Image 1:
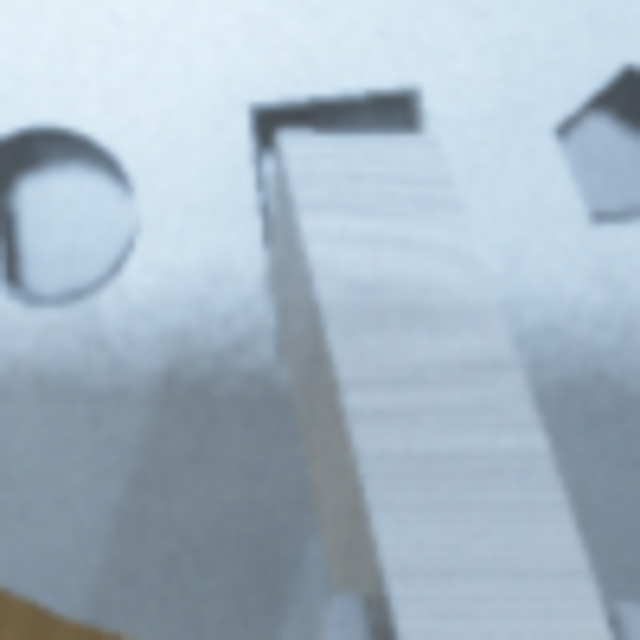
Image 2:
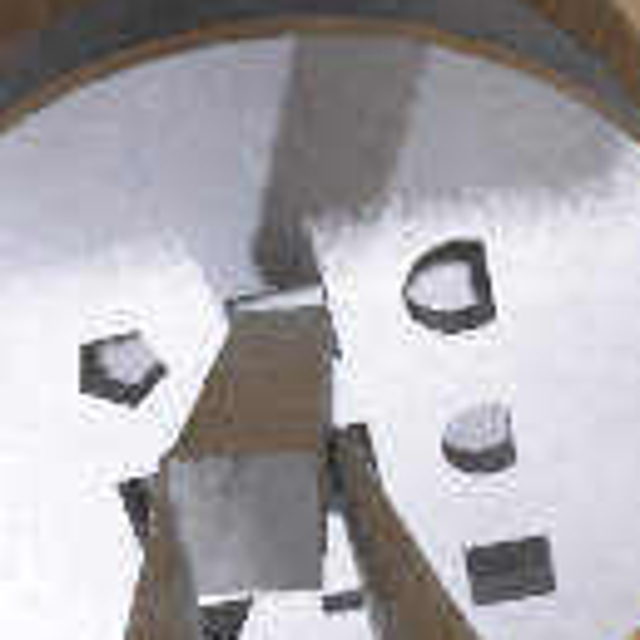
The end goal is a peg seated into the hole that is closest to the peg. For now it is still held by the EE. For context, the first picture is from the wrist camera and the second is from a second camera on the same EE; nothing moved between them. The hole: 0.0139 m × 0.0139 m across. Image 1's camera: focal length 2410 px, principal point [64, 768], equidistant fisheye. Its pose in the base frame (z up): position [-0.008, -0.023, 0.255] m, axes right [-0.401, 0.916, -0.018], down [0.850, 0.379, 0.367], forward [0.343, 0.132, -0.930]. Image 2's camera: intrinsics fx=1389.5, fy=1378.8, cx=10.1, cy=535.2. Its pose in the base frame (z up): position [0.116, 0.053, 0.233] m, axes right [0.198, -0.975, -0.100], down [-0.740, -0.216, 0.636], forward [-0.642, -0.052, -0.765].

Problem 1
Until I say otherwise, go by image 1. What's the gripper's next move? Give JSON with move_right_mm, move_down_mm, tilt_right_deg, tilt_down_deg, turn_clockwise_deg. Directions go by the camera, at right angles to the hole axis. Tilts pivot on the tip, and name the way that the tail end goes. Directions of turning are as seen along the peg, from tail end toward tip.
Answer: {"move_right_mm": 0.2, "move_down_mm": -1.0, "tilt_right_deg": -3, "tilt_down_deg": -22, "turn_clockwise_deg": -9}
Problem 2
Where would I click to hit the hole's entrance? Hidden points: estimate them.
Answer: [344, 180]
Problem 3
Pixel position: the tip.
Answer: [351, 204]
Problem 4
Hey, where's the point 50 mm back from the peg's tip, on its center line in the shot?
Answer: [451, 568]
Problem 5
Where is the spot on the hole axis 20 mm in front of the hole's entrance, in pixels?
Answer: [367, 213]
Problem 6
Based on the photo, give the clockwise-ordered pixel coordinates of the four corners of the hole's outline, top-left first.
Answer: [256, 111], [413, 94], [430, 248], [275, 266]
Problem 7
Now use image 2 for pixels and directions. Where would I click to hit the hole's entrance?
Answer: [283, 330]
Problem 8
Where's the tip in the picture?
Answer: [286, 352]
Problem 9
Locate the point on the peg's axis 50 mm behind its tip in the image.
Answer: [267, 433]
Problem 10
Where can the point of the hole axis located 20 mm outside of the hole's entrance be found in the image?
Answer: [290, 401]
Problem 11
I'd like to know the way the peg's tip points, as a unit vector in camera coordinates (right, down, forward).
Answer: [0.23, -0.32, 0.92]
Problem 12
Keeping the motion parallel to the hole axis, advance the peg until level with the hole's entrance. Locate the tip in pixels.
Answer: [284, 324]
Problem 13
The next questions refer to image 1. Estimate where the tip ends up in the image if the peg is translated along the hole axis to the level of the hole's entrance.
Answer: [342, 191]
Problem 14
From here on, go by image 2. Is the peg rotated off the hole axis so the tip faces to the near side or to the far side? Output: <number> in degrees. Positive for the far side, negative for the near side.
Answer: +21.6
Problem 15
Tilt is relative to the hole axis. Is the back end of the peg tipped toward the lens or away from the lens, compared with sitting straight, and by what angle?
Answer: Toward the lens, 21.6°
